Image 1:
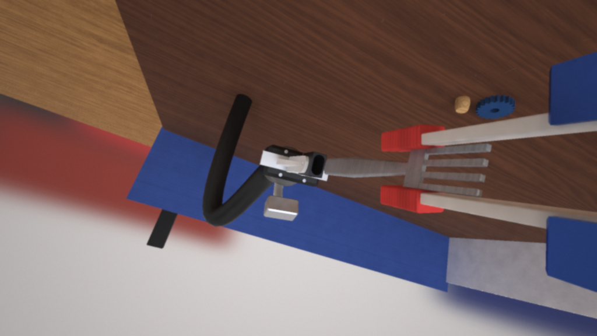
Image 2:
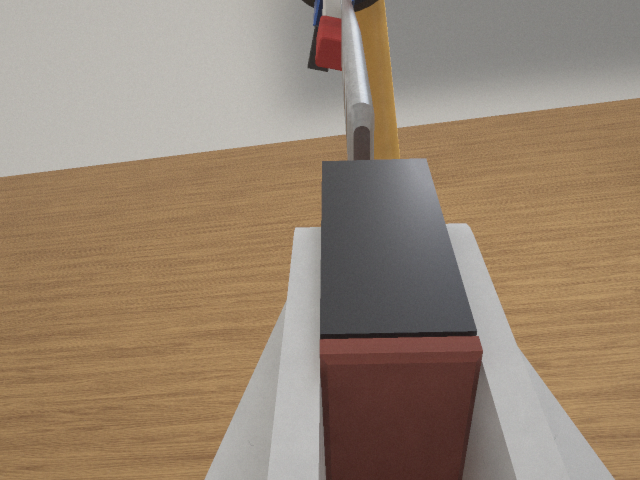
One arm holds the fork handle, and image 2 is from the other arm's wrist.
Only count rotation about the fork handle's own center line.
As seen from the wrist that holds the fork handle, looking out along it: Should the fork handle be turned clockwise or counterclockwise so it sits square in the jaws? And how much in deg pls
13.1° counterclockwise
